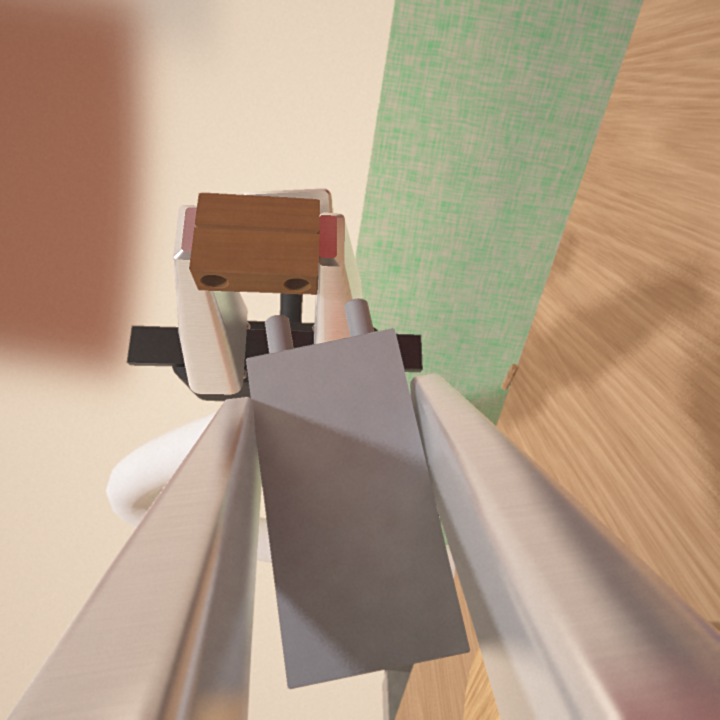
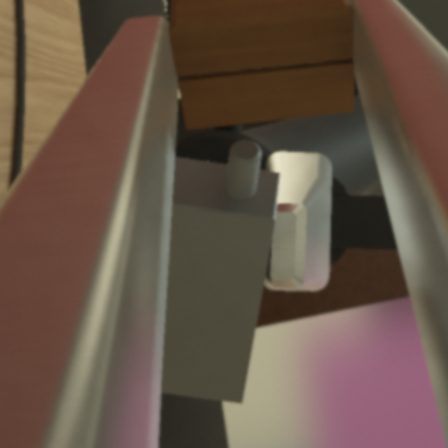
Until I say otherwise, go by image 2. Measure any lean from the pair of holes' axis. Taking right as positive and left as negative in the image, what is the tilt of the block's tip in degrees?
10°
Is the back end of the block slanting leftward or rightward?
It slants leftward.
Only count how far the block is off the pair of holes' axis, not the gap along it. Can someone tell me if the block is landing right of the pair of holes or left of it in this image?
It's landing left of it.
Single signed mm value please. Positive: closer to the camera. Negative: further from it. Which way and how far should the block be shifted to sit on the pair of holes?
-1
